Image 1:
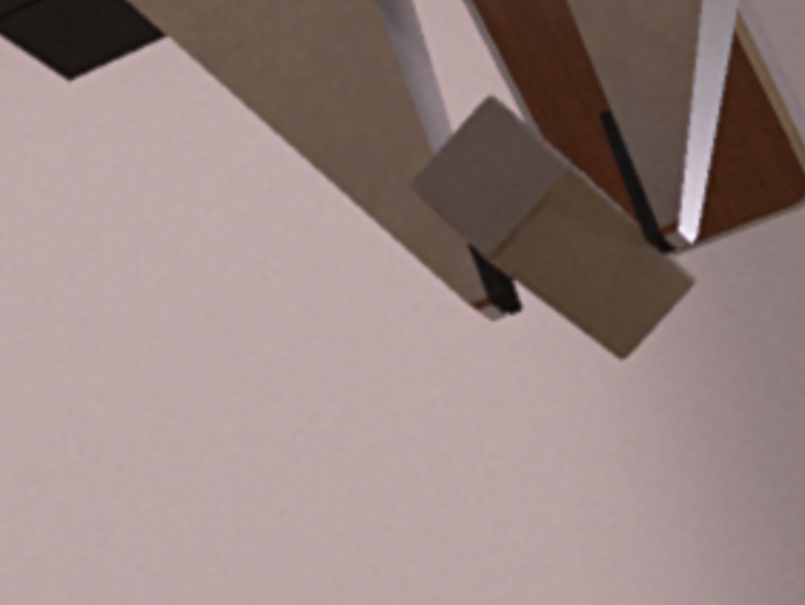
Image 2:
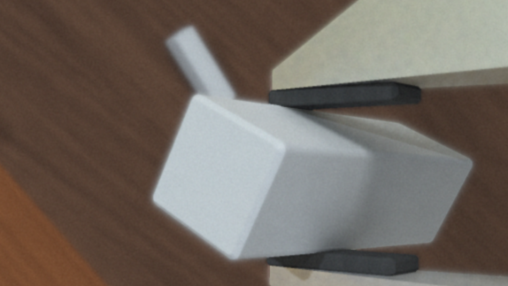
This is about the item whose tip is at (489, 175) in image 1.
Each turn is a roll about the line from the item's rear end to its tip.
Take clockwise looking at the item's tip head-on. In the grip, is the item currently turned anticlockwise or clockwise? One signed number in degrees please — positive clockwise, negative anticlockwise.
-27
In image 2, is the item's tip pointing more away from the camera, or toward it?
away
